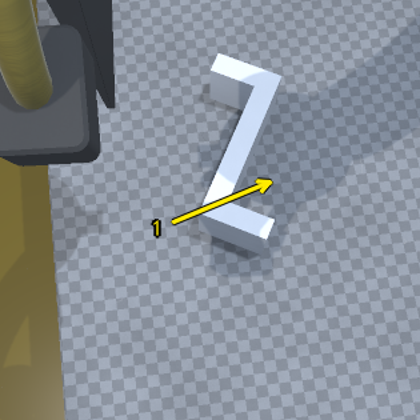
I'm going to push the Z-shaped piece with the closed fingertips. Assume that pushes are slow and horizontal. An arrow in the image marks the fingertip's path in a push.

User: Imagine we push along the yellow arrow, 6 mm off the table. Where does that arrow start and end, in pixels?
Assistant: From [173, 221] to [269, 182]

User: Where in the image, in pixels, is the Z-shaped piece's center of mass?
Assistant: [239, 154]

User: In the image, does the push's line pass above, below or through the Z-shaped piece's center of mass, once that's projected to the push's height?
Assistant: Below it

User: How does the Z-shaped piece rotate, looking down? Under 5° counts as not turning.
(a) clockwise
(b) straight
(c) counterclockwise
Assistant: c
